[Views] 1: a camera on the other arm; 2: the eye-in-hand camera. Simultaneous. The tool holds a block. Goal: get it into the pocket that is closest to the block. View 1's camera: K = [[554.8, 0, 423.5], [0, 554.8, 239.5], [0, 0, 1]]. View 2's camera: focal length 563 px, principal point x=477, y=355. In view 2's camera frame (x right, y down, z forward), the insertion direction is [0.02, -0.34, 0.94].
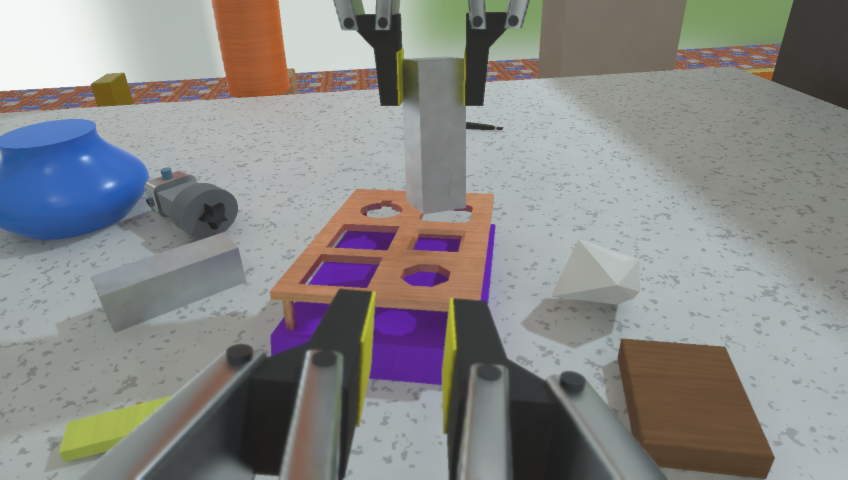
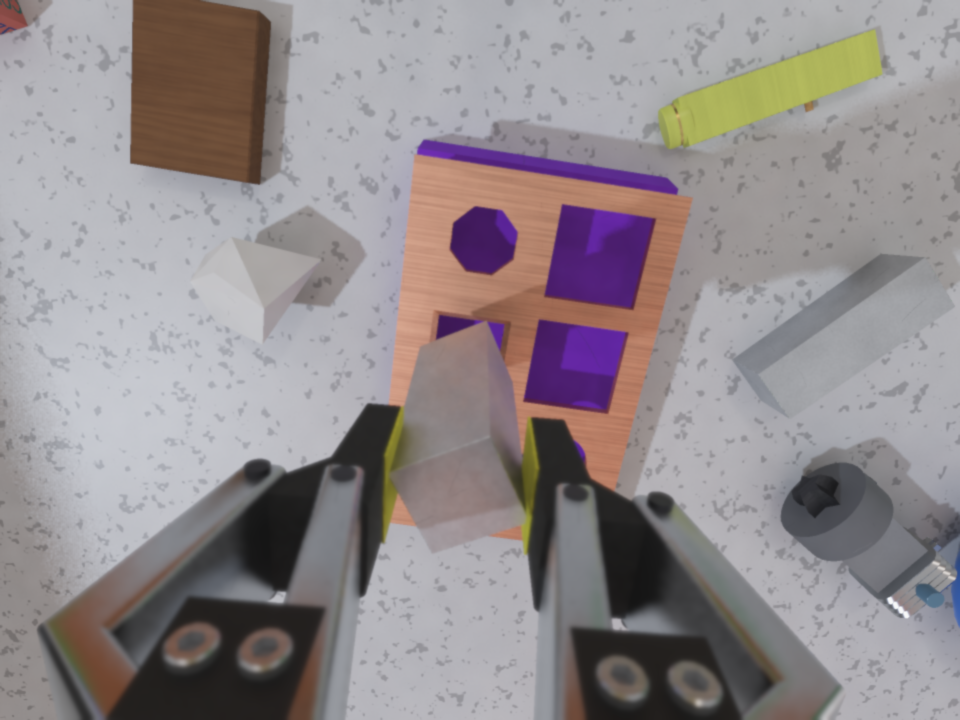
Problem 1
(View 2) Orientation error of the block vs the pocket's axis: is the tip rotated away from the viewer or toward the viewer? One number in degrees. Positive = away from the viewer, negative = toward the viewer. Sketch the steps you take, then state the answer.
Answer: If it were straight, the block would be seen about 21° from end-on
It's seen about 24° from end-on
Its rear end leans 24 - 21 = 3° away from the viewer, so its tip points toward the viewer
Answer: -3

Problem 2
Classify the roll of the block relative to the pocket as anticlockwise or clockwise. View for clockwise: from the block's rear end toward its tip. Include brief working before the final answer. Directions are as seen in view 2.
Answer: Across its tip, its midline runs from x=434, y=376 to x=499, y=351
Matched to the pocket, that would run from x=431, y=359 to x=501, y=368
So it's rolled about 31° anticlockwise
Answer: anticlockwise

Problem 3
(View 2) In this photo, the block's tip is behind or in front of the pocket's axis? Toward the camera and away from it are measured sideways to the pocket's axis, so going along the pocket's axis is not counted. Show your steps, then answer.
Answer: View 2: tip at x=466, y=364, pocket at x=467, y=352
View 1: tip at x=435, y=204, pocket at x=437, y=239
Let g be the gap along the axis, d the offset away from view 2's camera, and s the offset to the right in view 2
s ≈ 0.4 mm
In view 2 it looks 3.8 mm out along the axis: 0.33 g + 0.94 d = 3.8
In view 1 it looks 17.7 mm out along the axis: 0.92 g + 0.4 d + 0.04 s = 17.7
Solving: g = 20.6 mm, d = -3.2 mm
Answer: in front

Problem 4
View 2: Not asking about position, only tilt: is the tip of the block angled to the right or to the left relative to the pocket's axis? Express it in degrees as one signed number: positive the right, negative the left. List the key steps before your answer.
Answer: Tip at x=466, y=364
50 mm back along its center line: x=462, y=445
If it were straight, that would be at x=459, y=436
The difference has a component of 3.8 px to the right
At about 4.11 px/mm, that's 3.8 / 4.11 = 0.9 mm
Its rear end leans asin(0.9 / 50) = 1° that way, so its tip points to the left
Answer: -1

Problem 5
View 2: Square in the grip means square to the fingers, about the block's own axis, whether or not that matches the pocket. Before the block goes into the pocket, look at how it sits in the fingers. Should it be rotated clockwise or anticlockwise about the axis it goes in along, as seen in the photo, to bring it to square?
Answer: It should be rotated clockwise.

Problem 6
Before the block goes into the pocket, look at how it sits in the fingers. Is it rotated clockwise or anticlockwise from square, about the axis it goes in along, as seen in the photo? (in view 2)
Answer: It's rotated anticlockwise from square.

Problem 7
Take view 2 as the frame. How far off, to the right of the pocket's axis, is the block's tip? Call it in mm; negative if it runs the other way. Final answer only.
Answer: 0.4
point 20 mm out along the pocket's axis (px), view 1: x=437, y=204
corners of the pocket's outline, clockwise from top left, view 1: x=418, y=230, x=462, y=232, x=457, y=250, x=411, y=248
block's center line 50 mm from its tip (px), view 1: x=433, y=104
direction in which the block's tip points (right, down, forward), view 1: [0.03, 0.93, 0.36]
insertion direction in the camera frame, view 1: [0.02, 0.92, 0.40]
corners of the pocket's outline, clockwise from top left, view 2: x=438, y=316, x=504, y=325, x=494, y=387, x=430, y=378
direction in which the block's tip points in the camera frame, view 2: [0.00, -0.38, 0.92]
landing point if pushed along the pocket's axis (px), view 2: x=468, y=343
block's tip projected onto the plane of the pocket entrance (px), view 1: x=436, y=242
